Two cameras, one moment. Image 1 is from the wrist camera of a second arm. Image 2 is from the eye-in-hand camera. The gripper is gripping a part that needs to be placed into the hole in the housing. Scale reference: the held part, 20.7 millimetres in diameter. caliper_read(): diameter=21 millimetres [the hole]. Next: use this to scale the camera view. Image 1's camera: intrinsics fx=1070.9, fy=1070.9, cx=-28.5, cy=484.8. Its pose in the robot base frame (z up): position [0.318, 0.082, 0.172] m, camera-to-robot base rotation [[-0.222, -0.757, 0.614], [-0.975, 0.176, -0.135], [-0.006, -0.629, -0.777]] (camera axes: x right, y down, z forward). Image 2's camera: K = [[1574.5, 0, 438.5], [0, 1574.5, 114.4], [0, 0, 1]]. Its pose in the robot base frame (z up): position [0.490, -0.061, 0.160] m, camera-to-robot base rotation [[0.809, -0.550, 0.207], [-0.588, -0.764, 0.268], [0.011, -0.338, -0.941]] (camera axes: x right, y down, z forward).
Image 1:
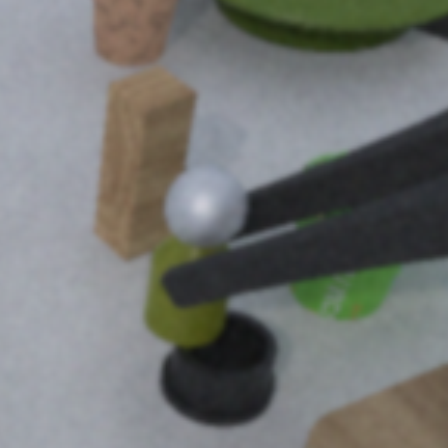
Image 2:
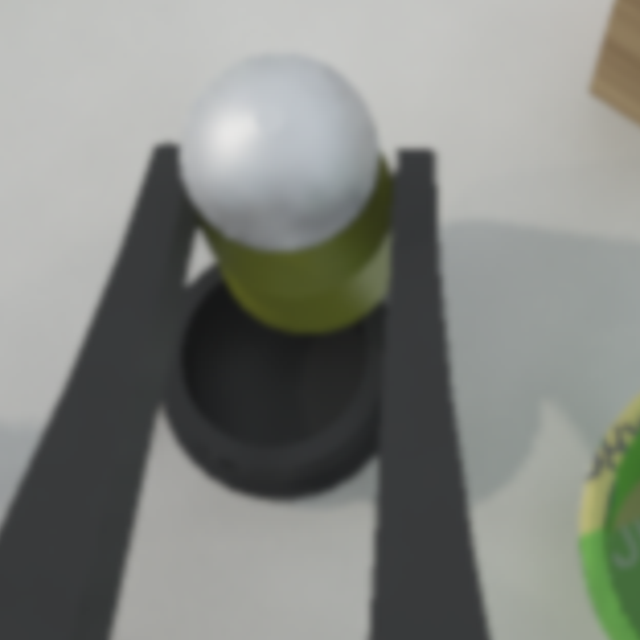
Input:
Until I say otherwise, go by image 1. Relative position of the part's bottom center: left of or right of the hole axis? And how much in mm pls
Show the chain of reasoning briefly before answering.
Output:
Bottom at (182, 319), hole at (226, 342)
Gap along the axis ≈ 0.3 mm
Pushed straight in, it lands at (182, 320)
Its miss has a component of 47.6 px left
Scale that way ≈ 4.01 px/mm
Offset = 47.6 / 4.01 = 11.9 mm
So: left, 11.9 mm

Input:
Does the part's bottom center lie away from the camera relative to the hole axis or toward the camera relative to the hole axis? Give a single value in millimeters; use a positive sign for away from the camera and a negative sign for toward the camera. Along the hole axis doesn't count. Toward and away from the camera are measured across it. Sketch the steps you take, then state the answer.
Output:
Image 1: bottom at (182, 319), hole at (226, 342)
Image 2: bottom at (311, 245), hole at (273, 353)
Let g be the gap along the axis, d the offset away from image 1's camera, and s the offset to the right in image 1
s ≈ -11.9 mm
In image 1 it looks 3.7 mm out along the axis: 0.74 g + 0.67 d + 0.02 s = 3.7
In image 2 it looks 8.9 mm across the axis (right is positive): 0.95 d - 0.32 s = 8.9
Solving: g = 0.5 mm, d = 5.4 mm
So: 5.4

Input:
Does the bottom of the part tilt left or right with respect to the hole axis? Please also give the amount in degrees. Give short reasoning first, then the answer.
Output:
Bottom at (182, 319)
30 mm back along its center line: (202, 224)
If it were straight, that would be at (201, 223)
The difference has a component of 1.0 px right
At about 4.33 px/mm, that's 1.0 / 4.33 = 0.2 mm
Its back end leans asin(0.2 / 30) = 0° that way
So: 0°
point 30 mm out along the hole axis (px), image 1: (249, 247)
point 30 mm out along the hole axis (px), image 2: (246, 290)
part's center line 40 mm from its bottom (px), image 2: (274, 134)
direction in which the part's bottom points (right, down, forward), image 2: [0.01, 0.33, 0.94]
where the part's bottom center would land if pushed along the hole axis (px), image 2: (311, 245)

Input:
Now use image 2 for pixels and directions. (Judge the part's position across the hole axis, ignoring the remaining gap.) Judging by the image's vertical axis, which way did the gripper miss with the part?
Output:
Up

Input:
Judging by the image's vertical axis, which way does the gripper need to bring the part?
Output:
Down
